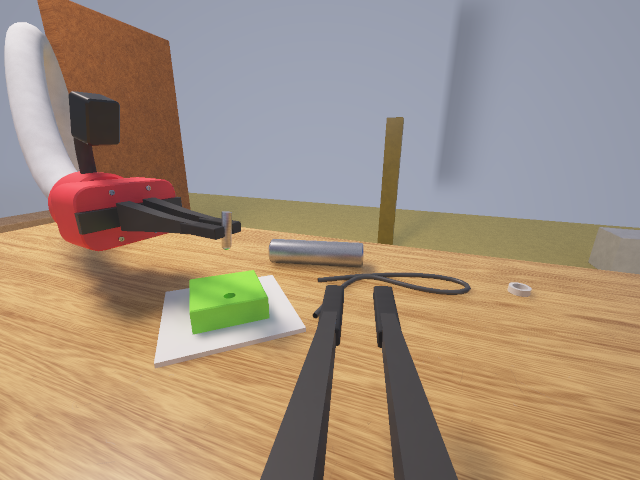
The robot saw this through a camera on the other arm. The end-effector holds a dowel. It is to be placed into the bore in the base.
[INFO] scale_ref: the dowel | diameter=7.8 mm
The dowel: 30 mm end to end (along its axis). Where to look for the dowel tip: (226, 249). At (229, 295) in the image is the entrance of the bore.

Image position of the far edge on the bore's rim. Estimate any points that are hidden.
(229, 293)
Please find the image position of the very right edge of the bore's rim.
(235, 294)
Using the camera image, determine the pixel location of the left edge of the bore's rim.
(223, 296)
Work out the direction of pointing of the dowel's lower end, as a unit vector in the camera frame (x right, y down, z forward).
[-0.07, 0.98, 0.19]
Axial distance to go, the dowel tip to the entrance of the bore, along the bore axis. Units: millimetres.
41.5 mm
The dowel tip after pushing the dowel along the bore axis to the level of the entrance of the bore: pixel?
(230, 296)
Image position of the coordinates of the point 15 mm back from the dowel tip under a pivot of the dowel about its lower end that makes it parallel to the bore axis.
(224, 231)
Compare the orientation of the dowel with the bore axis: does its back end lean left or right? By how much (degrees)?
6° right
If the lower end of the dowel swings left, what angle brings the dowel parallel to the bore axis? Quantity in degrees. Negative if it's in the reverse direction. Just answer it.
-6
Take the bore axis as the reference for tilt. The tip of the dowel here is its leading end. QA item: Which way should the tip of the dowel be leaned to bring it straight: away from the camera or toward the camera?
The tip should be leaned 5° away from the camera.
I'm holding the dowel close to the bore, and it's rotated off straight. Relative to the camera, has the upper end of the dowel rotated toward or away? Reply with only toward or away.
away
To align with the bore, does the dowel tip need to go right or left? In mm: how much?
0.8 mm left
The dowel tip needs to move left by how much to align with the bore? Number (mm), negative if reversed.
+0.8
